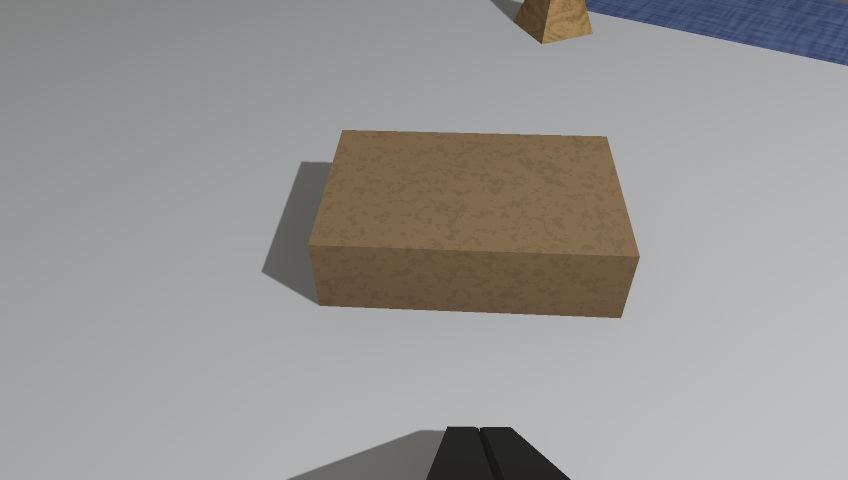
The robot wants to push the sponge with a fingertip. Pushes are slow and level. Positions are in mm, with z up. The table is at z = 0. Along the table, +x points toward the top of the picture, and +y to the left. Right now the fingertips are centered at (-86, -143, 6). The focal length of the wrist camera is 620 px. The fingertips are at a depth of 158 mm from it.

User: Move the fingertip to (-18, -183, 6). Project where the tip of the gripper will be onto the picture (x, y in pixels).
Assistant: (585, 255)

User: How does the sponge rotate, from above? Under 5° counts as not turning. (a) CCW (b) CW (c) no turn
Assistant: a
